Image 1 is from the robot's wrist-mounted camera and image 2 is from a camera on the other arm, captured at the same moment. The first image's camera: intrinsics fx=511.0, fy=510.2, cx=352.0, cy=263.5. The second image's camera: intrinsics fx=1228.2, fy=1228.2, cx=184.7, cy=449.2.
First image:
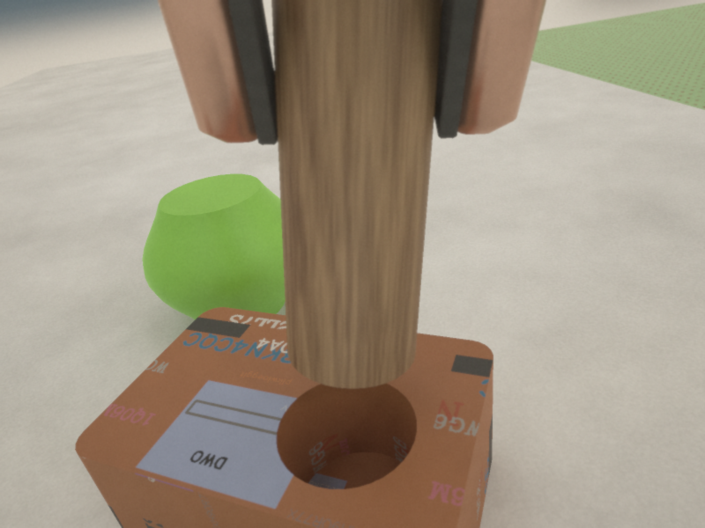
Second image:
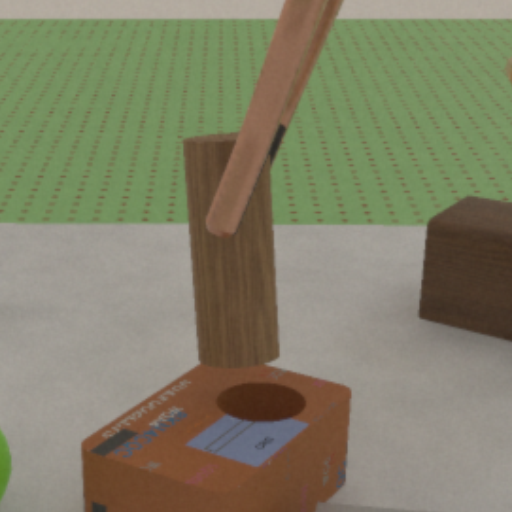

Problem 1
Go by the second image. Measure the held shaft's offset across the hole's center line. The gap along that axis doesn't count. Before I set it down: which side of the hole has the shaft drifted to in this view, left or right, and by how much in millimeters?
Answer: Left, 5.3 millimeters
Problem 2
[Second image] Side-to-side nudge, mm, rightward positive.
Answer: 5.3 mm
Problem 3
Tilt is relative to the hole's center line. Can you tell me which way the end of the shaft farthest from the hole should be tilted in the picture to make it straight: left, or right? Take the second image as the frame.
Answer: Right
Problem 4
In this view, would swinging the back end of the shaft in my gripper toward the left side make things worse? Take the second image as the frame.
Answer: Yes
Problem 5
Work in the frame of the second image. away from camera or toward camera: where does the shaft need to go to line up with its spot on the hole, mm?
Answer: toward camera, 2.9 mm
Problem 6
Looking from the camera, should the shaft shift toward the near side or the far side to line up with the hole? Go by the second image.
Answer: Near side
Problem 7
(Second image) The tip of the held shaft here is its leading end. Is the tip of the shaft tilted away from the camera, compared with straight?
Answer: No
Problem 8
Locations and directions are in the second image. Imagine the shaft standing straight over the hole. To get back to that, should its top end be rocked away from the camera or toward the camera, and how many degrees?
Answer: Toward the camera, 9 degrees.
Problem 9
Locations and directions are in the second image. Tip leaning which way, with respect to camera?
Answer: Toward the camera.
